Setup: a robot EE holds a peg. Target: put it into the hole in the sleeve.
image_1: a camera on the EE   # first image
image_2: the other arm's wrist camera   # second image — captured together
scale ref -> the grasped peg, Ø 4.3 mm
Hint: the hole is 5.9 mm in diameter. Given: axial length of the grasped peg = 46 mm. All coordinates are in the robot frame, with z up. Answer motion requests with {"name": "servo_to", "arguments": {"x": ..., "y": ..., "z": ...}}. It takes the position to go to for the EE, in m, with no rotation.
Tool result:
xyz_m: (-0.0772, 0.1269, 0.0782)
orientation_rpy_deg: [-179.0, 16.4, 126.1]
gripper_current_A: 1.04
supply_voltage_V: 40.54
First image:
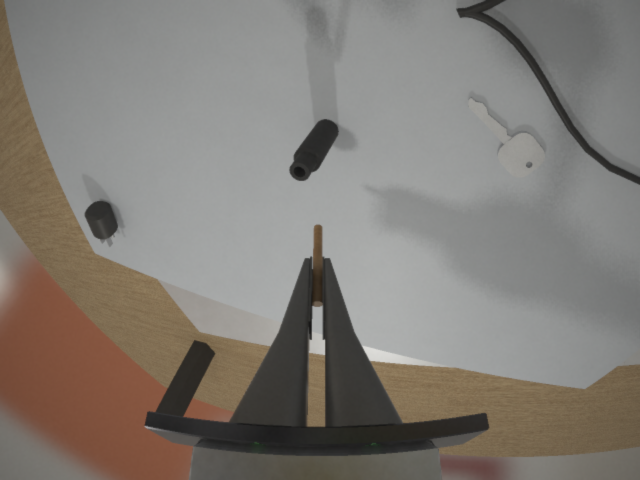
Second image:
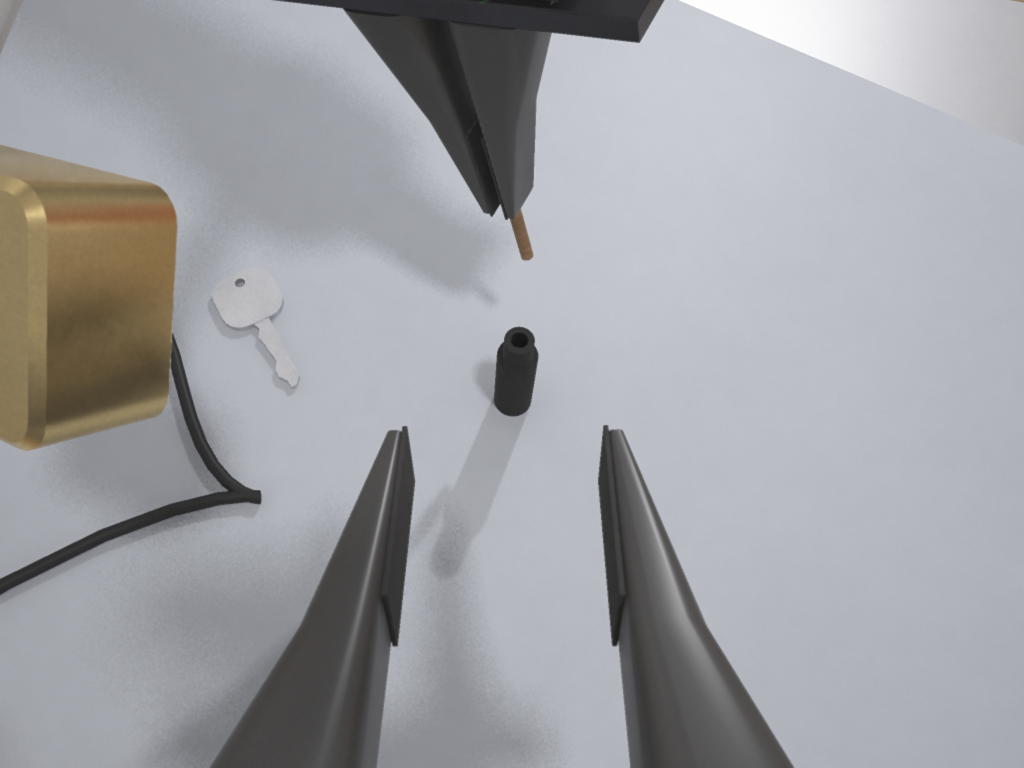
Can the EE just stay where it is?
{"name": "servo_to", "arguments": {"x": -0.0772, "y": 0.1269, "z": 0.0782}}
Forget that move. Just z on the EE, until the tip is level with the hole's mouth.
{"name": "servo_to", "arguments": {"x": -0.0772, "y": 0.1269, "z": 0.0728}}
